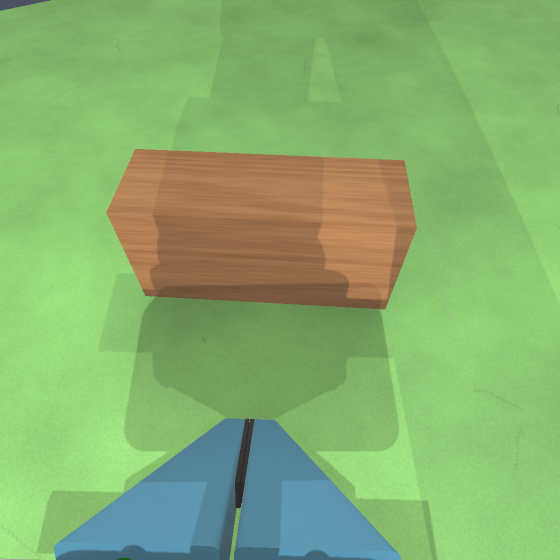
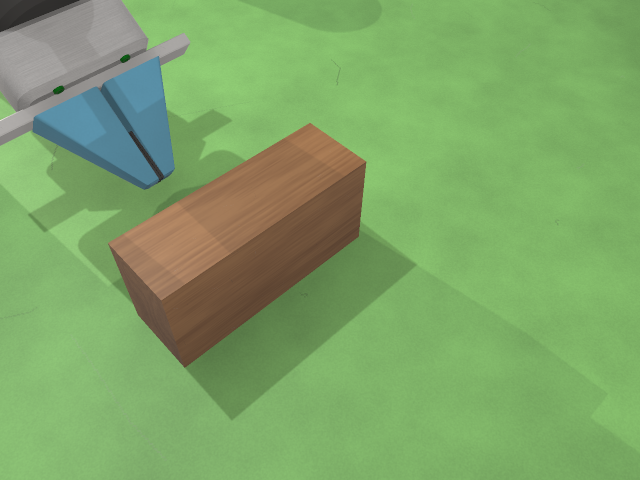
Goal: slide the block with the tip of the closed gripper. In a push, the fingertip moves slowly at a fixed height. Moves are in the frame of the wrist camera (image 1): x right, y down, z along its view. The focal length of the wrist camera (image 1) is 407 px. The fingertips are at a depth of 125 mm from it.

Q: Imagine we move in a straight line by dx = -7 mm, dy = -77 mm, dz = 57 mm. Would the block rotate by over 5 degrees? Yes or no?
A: Yes
